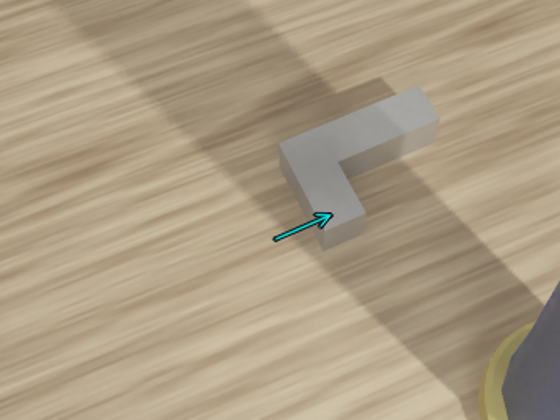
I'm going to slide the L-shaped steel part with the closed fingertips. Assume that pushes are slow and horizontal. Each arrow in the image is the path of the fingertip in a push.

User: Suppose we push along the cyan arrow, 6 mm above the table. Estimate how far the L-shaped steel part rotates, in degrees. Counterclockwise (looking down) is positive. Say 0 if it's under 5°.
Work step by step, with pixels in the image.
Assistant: The push goes from (275, 239) to (329, 215).
In the image, it goes mostly right.
The center of mass is at (350, 160). Projected to the push's height, it's at (349, 167).
The push's line passes below the center of mass.
Pushing right, below the center of mass, turns it counterclockwise.
Answer: 18
